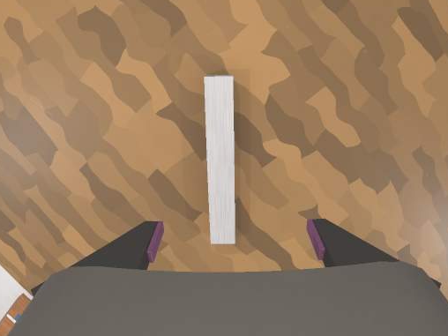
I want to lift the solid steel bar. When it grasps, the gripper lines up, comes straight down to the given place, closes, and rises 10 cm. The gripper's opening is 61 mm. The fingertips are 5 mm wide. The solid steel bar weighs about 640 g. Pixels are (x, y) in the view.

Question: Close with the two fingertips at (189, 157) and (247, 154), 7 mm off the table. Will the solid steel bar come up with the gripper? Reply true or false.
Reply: true
